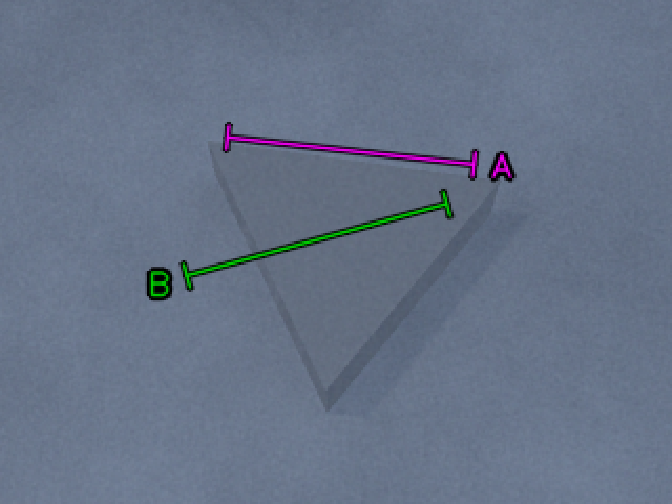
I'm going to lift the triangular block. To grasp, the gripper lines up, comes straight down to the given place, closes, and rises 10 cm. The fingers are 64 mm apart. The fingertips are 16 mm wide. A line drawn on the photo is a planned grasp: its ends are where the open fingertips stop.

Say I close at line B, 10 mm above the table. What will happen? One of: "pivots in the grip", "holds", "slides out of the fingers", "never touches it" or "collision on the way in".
collision on the way in
